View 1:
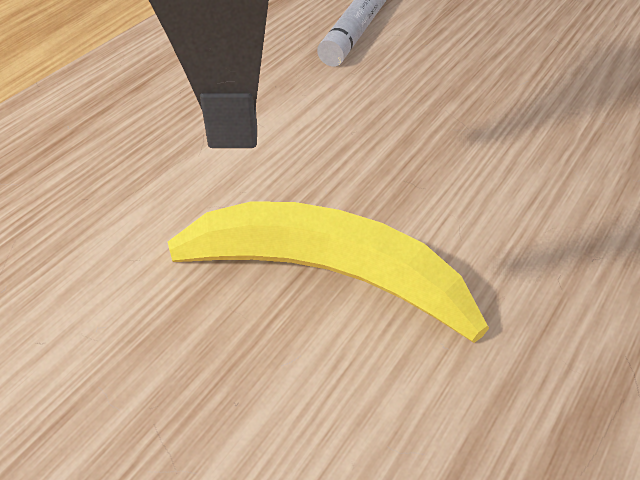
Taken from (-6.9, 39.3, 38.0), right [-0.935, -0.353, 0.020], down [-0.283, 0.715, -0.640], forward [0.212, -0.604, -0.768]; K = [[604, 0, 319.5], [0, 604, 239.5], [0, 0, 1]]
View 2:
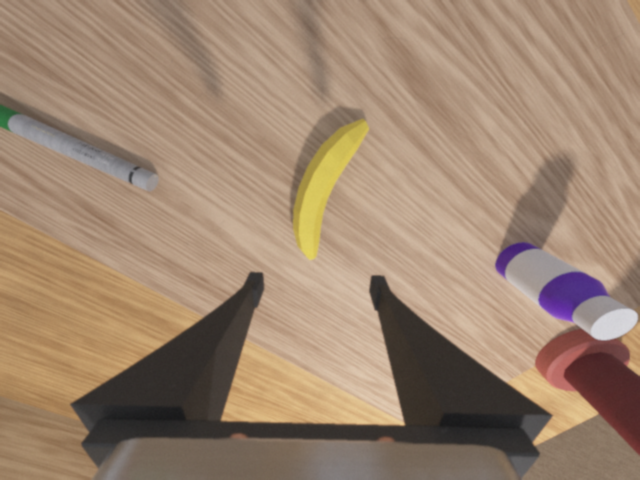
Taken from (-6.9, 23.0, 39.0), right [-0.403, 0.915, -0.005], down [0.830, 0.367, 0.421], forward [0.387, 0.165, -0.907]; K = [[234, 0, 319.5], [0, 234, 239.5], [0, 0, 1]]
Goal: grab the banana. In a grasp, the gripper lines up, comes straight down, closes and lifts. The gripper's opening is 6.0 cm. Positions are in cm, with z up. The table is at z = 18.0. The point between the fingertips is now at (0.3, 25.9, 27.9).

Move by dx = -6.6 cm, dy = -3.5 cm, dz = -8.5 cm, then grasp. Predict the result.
A finger hits the banana on the way in.

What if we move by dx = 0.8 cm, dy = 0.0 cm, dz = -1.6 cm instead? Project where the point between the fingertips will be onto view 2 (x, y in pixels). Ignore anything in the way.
(312, 277)
